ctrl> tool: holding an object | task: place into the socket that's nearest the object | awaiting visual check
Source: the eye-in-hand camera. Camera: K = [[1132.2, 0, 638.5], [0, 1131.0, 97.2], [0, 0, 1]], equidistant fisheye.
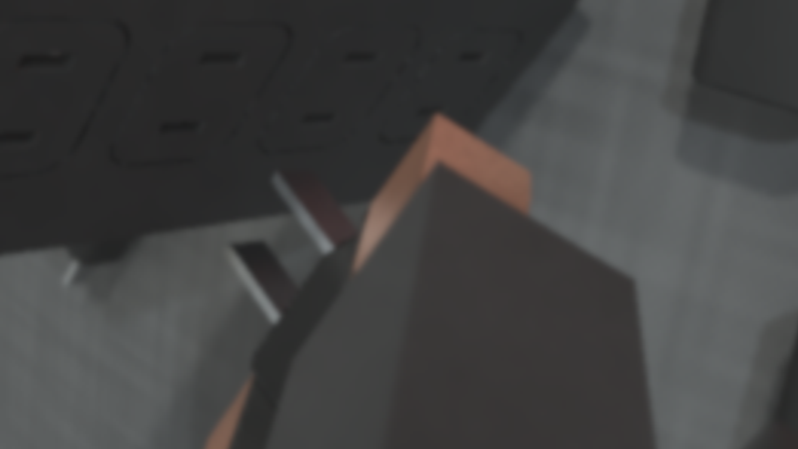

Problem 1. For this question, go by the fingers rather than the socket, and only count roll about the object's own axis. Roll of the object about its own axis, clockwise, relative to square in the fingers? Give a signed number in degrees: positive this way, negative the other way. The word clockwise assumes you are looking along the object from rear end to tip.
-0.2
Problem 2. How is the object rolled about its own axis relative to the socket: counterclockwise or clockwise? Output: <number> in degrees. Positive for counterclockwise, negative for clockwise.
-4.3
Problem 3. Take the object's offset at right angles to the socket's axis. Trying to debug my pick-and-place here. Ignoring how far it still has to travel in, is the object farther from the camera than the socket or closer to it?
Farther
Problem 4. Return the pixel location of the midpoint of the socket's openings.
(201, 96)
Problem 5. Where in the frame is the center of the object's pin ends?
(265, 209)
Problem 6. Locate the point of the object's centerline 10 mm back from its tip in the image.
(308, 268)
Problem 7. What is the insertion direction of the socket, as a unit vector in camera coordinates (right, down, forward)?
[-0.62, -0.71, 0.32]
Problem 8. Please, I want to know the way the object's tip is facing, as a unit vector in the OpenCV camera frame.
[-0.66, -0.67, 0.34]
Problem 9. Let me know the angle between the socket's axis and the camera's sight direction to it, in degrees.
57.6°
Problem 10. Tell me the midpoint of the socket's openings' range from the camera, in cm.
15.0 cm
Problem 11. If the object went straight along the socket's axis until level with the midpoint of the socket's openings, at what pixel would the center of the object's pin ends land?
(201, 107)
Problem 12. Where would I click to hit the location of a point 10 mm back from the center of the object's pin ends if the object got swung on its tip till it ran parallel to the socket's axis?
(306, 271)
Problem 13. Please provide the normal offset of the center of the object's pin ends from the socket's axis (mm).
2.6 mm
